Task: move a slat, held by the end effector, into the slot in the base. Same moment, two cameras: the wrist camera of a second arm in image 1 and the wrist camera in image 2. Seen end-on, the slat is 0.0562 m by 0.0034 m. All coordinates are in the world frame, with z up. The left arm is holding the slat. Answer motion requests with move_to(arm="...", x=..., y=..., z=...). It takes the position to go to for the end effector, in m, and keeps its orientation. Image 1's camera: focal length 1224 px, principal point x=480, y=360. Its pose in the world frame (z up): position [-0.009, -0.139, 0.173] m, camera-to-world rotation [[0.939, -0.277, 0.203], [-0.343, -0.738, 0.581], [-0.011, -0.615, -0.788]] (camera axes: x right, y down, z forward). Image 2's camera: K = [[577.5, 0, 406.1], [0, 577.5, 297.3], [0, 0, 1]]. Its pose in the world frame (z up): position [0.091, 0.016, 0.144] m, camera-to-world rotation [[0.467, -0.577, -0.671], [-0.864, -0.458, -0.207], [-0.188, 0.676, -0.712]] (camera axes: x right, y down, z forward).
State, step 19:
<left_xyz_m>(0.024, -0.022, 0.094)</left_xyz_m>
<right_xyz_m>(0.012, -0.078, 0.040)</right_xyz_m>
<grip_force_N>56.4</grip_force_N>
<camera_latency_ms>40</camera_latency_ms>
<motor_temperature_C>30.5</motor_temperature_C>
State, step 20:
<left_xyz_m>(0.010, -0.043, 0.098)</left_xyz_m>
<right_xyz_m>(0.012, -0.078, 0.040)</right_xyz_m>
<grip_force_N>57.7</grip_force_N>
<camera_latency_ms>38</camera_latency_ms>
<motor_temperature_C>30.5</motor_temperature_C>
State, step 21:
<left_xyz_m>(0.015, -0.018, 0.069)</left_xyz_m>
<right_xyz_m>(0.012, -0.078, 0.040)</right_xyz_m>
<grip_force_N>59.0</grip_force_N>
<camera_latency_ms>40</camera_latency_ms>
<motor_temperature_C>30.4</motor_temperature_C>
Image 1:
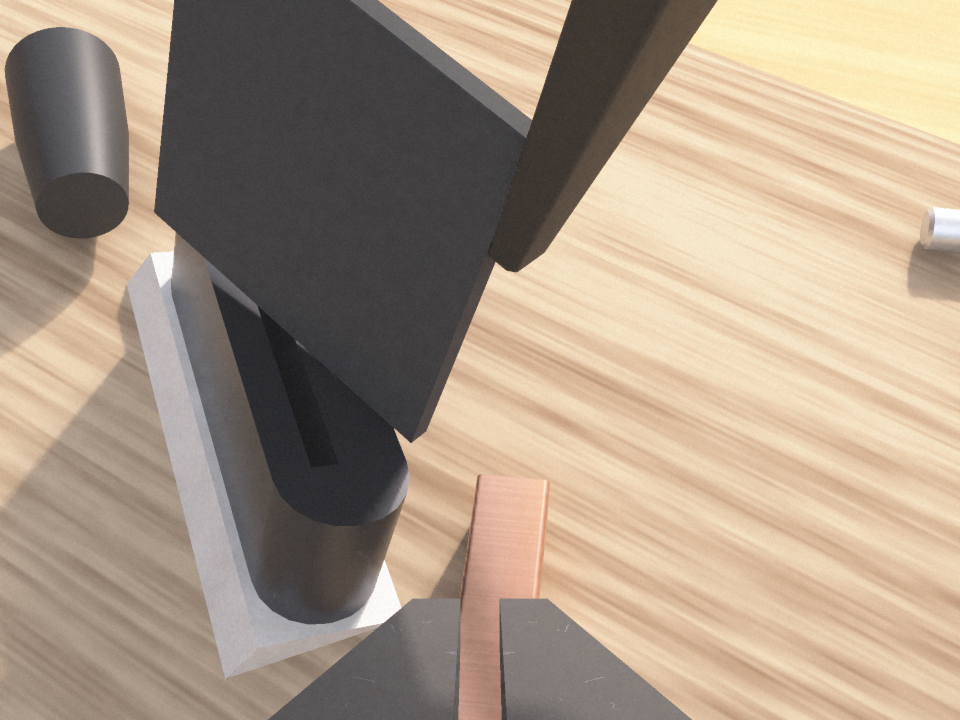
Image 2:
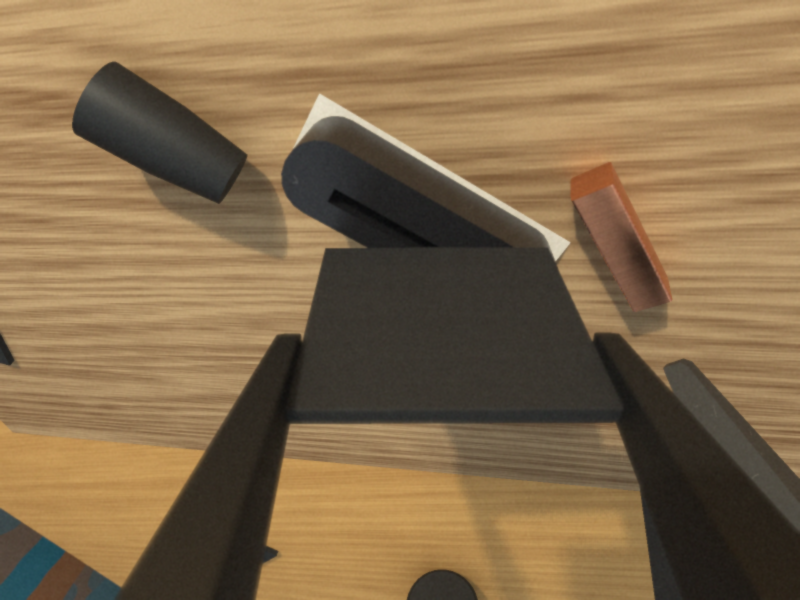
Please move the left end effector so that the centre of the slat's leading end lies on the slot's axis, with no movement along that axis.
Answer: move_to(arm="left", x=0.014, y=-0.016, z=0.069)
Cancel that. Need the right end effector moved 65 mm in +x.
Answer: move_to(arm="right", x=0.077, y=-0.078, z=0.040)
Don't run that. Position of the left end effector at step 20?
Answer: (0.010, -0.043, 0.098)
